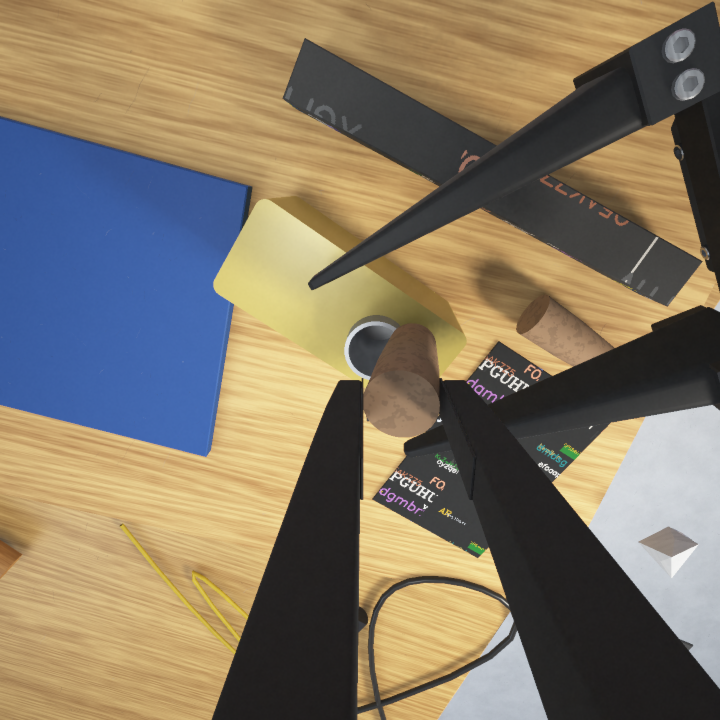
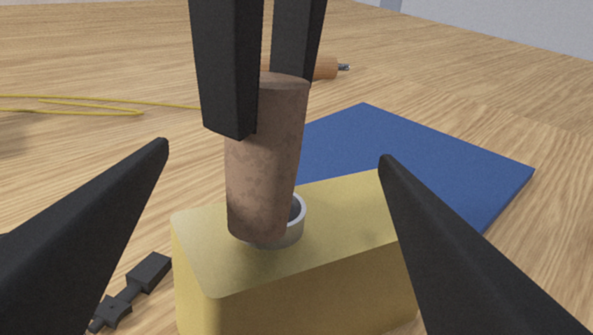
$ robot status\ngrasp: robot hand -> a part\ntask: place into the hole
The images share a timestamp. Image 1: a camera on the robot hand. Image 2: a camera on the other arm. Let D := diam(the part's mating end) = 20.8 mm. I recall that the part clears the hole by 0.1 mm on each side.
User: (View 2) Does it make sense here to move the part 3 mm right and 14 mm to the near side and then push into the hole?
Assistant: No. That move goes the wrong way. Swing the part's tail end 8° to the near side, pivoting on its tip. Move the part 3 mm right and 14 mm to the far side. Then guide it straight in.
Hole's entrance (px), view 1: [375, 351]
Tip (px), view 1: [412, 345]
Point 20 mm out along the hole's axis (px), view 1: [374, 372]
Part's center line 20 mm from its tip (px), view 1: [407, 368]
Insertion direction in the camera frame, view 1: [0.06, -0.36, 0.93]
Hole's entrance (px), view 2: [269, 205]
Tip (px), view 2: [257, 227]
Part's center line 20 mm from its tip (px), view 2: [261, 165]
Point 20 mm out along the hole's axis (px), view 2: [274, 152]
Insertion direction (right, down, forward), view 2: [-0.10, 0.86, 0.50]
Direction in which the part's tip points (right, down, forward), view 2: [-0.10, 0.92, 0.38]
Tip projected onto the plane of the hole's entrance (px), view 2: [256, 231]
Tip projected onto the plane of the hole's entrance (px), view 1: [412, 343]
